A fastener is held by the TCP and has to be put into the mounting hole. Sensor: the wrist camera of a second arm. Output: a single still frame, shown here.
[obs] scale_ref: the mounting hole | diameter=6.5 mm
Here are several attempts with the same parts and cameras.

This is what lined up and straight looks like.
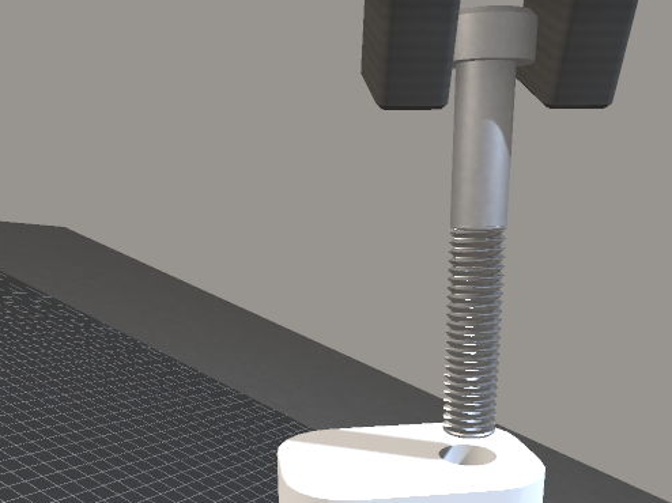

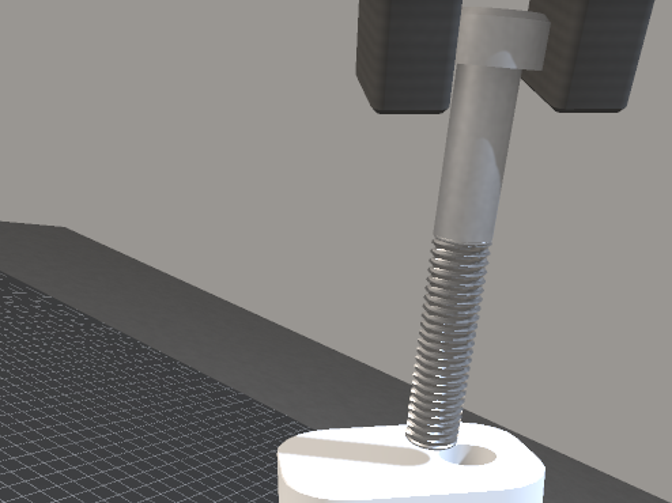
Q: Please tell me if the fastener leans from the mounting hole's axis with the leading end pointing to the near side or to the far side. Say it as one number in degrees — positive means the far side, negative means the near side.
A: 6

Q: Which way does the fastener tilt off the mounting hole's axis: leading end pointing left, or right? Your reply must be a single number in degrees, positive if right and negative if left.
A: -6

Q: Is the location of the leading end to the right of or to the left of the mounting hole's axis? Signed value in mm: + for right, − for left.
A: -4.1

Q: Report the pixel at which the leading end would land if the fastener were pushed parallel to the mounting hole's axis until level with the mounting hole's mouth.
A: (430, 459)

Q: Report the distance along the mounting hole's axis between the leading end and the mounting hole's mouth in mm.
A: 2.6 mm

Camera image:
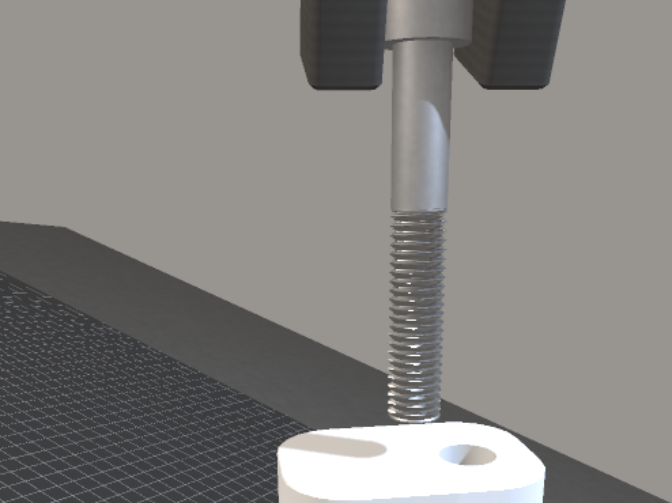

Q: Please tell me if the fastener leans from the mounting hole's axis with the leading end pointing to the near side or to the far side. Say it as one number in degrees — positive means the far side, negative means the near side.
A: 0

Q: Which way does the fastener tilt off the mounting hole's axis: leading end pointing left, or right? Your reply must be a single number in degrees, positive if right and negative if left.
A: 0

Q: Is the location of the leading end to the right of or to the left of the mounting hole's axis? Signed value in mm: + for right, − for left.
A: -6.1

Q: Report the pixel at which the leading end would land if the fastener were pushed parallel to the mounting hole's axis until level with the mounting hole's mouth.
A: (413, 455)

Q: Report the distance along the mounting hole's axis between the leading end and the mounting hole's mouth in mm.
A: 4.8 mm

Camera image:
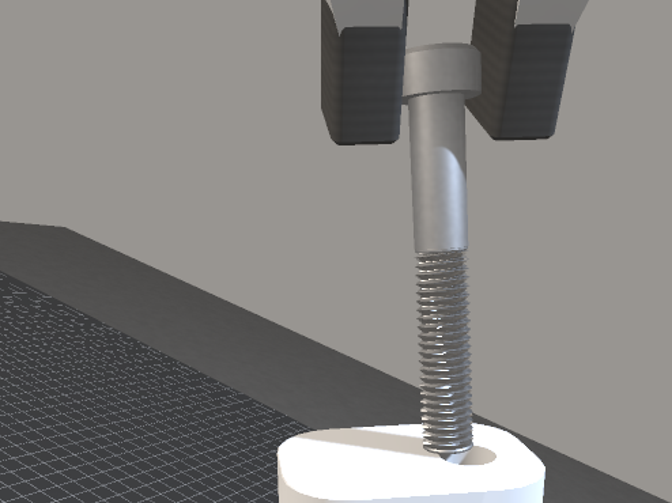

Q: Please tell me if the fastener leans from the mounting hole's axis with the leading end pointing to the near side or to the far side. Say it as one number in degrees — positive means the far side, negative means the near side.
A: -3

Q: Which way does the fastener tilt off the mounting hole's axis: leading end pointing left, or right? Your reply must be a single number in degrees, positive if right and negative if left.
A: 4

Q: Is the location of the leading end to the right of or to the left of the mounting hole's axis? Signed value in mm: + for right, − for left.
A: -2.2

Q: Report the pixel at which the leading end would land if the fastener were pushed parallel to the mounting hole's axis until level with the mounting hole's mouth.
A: (447, 450)

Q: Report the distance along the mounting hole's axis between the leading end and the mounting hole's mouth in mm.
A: 0.4 mm

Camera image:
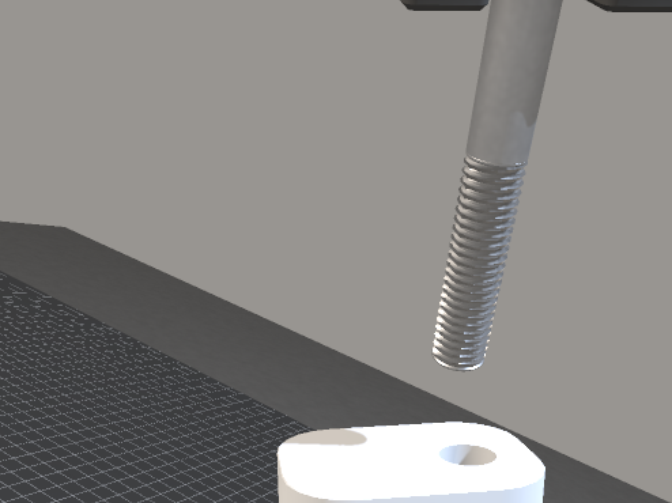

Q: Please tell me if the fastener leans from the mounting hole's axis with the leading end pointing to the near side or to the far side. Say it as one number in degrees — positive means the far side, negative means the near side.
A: 17

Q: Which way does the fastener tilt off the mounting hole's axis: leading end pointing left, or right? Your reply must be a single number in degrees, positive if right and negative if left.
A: -7

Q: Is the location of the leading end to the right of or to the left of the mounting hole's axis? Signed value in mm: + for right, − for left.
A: -1.6

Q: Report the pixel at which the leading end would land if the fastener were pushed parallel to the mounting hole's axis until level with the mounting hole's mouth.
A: (453, 451)

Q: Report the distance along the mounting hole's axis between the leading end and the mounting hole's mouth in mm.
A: 11.1 mm

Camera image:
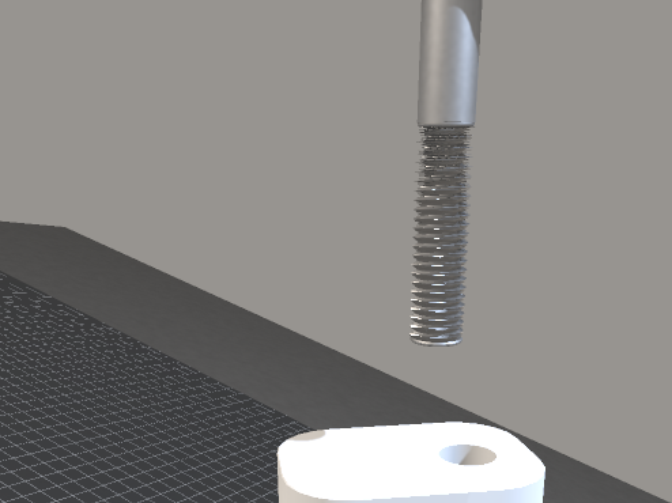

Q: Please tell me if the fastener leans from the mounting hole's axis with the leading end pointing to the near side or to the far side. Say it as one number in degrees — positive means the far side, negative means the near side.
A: 1

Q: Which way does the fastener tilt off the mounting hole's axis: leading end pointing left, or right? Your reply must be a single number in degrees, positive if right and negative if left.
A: -1

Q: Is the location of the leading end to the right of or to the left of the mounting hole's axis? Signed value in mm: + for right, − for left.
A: -4.0

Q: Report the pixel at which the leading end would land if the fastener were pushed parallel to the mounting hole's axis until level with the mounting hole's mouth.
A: (432, 449)

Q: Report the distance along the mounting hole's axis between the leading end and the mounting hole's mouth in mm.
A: 13.0 mm
